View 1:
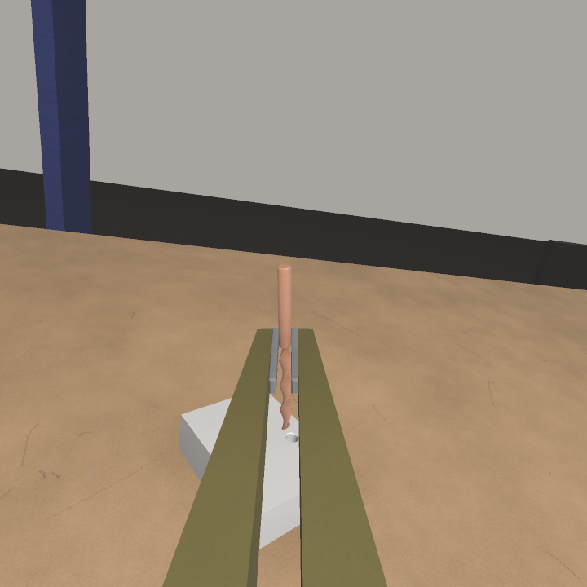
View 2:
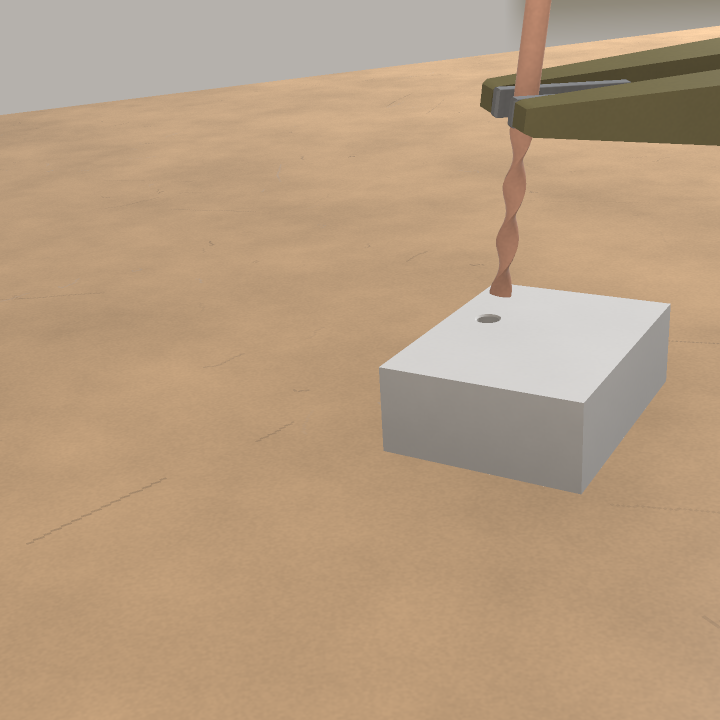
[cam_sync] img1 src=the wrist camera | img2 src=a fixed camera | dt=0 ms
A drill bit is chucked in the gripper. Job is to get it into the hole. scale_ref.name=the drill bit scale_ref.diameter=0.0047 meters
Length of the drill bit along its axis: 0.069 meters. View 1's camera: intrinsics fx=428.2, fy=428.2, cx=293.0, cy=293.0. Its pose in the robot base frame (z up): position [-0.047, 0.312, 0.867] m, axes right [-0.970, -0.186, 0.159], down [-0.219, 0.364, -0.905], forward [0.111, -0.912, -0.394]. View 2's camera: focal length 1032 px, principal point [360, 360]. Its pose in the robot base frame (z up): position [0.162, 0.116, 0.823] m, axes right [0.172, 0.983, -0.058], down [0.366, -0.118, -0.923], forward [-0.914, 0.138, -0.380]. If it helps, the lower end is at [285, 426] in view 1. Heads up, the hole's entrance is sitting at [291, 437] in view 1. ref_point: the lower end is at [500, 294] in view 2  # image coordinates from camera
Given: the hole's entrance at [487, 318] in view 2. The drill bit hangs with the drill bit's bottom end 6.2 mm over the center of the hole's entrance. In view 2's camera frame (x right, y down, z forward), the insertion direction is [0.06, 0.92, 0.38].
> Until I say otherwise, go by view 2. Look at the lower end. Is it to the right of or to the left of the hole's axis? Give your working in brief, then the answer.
Lower end at [500, 294], hole at [487, 318]
Gap along the axis ≈ 6.2 mm
Pushed straight in, it lands at [500, 322]
Its miss has a component of 12.4 px to the right
Scale that way ≈ 4.71 px/mm
Offset = 12.4 / 4.71 = 2.6 mm
Answer: Right
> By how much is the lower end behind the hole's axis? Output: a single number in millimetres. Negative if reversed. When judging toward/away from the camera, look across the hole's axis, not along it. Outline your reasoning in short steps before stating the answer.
View 2: lower end at [500, 294], hole at [487, 318]
View 1: lower end at [285, 426], hole at [291, 437]
Let g be the gap along the axis, d the offset away from view 2's camera, and s the offset to the right in view 2
s ≈ 2.6 mm
In view 2 it looks 5.0 mm out along the axis: 0.94 g + 0.35 d = 5.0
In view 1 it looks -3.2 mm across the axis (right is positive): 0.94 d - 0.34 s = -3.2
Solving: g = 6.2 mm, d = -2.5 mm
Answer: -2.5
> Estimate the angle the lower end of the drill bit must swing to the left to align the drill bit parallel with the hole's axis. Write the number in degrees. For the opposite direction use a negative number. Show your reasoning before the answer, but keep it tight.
Lower end at [500, 294]
50 mm back along its center line: [531, 54]
If it were straight, that would be at [498, 48]
The difference has a component of 32.2 px to the right
At about 5.34 px/mm, that's 32.2 / 5.34 = 6.0 mm
Its top leans asin(6.0 / 50) = 7° that way, so its lower end points to the left
Answer: -7
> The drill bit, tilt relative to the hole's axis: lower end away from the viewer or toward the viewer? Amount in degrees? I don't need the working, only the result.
7° away
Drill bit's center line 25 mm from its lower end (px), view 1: [285, 375]
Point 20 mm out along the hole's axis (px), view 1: [300, 397]
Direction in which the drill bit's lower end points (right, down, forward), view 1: [0.00, 0.89, 0.45]
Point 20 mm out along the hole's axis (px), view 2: [486, 228]
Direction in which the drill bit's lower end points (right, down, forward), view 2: [-0.05, 0.87, 0.50]
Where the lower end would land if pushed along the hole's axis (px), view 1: [283, 438]
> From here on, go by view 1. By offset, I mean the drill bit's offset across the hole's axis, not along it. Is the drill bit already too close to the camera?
Yes
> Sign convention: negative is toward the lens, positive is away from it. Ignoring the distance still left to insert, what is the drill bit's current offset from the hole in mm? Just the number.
-1.6
